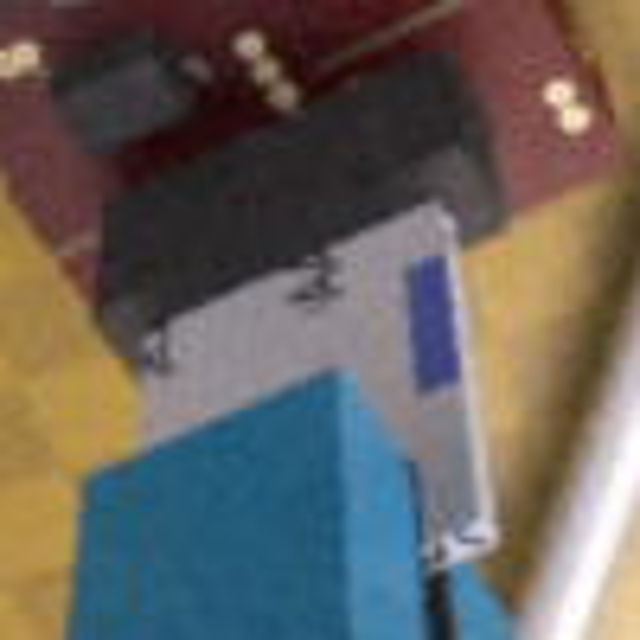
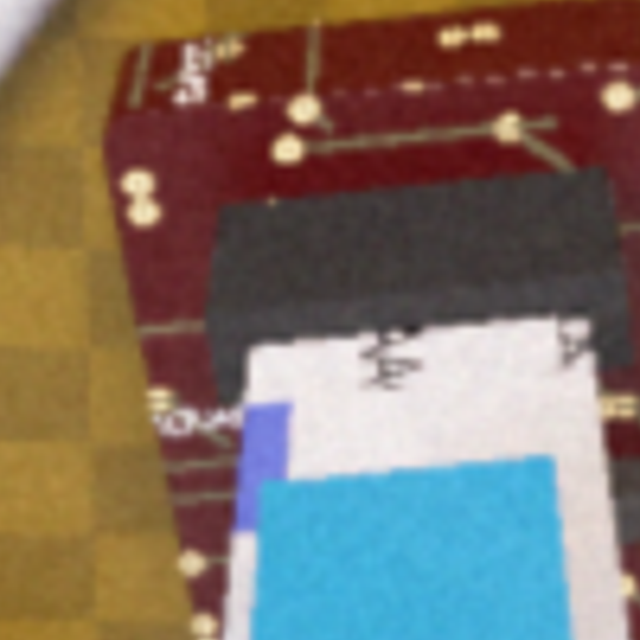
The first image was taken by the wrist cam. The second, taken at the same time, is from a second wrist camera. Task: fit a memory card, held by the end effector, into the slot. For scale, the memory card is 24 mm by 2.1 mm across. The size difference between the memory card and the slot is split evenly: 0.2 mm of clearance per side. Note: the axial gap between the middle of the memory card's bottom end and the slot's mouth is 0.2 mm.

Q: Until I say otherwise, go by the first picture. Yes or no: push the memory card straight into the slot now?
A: Yes. It's lined up and straight, so slide it straight in.
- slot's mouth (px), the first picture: (297, 273)
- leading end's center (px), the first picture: (297, 275)
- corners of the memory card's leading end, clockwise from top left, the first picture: (145, 331), (439, 196), (453, 217), (159, 351)
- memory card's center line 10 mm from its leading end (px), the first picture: (299, 366)
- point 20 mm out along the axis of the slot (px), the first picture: (301, 467)
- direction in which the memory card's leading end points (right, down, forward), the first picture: [-0.01, -0.40, 0.92]
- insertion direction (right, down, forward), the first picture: [-0.01, -0.40, 0.92]
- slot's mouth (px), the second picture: (419, 340)
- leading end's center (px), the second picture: (419, 342)
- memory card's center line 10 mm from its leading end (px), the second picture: (421, 432)
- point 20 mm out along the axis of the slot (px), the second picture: (423, 534)
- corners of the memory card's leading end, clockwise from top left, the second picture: (252, 346), (585, 313), (587, 337), (256, 370)
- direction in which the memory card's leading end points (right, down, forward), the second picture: [-0.01, -0.40, 0.92]
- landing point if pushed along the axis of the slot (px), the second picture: (419, 340)
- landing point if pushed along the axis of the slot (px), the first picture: (297, 273)
